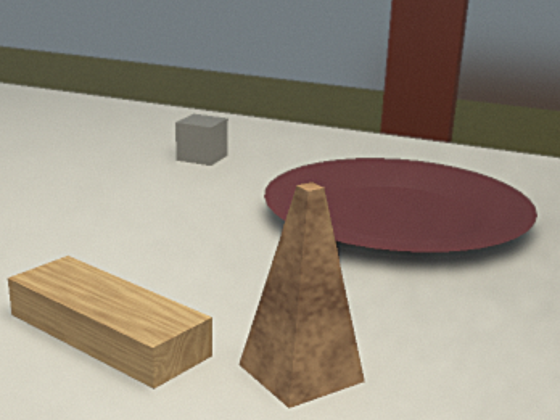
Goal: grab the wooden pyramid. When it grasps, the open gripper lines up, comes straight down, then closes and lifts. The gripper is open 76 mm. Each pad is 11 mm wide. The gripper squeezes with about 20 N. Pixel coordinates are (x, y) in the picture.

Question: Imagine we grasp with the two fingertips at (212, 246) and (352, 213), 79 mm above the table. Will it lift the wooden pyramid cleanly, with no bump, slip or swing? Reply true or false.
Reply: true
